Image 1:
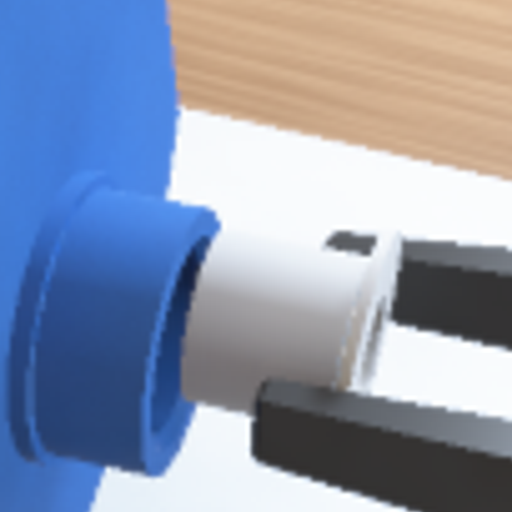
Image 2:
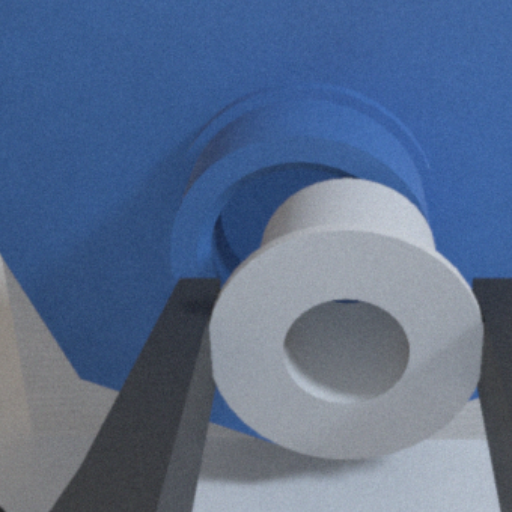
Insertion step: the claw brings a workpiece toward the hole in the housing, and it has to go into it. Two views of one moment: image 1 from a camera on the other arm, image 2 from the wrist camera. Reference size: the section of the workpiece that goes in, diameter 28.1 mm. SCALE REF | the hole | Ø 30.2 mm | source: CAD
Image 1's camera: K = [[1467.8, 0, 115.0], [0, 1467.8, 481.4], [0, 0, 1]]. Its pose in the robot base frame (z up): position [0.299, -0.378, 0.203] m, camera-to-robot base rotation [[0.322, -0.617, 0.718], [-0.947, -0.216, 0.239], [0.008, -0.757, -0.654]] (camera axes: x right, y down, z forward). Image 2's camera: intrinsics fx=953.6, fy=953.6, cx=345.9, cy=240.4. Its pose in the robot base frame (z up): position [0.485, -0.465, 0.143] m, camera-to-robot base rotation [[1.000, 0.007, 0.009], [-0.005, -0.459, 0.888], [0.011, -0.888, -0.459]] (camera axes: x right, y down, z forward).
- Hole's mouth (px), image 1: (184,344)
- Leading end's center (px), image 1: (207,315)
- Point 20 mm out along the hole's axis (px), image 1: (310,370)
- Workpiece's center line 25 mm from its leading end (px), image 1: (362,349)
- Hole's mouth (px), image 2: (301,259)
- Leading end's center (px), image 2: (347,257)
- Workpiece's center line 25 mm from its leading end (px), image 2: (346,347)
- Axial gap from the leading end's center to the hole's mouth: 1.5 mm
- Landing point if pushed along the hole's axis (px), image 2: (347,253)
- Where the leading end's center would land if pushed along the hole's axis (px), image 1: (198,313)
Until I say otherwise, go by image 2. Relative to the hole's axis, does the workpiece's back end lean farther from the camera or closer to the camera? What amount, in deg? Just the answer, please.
Farther, 1°
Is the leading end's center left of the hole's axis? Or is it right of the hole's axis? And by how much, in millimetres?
Right, 7.4 mm
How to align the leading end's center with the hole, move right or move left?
Left
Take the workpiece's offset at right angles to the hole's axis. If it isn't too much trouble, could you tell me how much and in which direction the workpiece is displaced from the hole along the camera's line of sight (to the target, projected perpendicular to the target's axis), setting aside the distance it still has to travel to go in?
1.4 mm toward the camera
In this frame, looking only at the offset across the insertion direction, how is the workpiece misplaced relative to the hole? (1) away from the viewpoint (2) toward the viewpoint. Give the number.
2
